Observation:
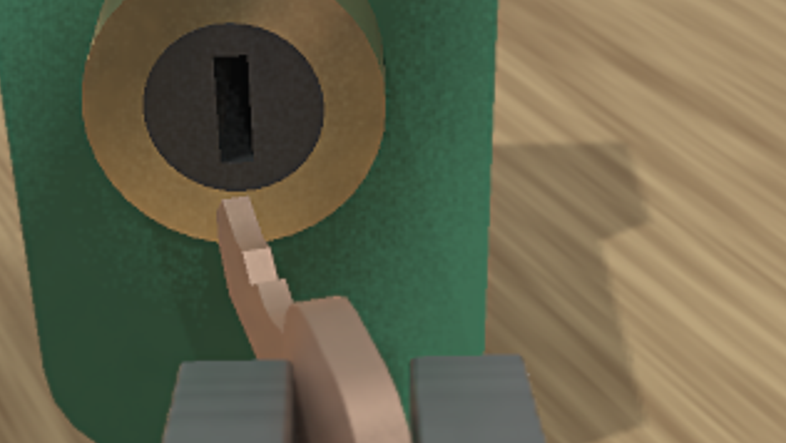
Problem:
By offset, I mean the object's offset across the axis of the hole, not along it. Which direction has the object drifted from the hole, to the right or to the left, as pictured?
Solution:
It has drifted to the right.

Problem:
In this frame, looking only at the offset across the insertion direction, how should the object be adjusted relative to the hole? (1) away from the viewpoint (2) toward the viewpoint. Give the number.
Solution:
2

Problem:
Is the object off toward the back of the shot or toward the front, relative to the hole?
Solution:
Toward the back

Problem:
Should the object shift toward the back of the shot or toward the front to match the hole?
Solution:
Toward the front

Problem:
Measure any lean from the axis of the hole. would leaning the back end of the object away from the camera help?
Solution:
yes

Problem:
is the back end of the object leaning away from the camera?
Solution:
no

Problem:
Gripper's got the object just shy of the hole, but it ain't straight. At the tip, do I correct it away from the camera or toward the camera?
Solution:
Toward

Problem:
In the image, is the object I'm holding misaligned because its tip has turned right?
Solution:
No

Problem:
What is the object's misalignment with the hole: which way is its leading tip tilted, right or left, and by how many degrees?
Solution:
Left, 15 degrees

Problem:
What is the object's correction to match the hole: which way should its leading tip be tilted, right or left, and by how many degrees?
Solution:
Right, 15 degrees
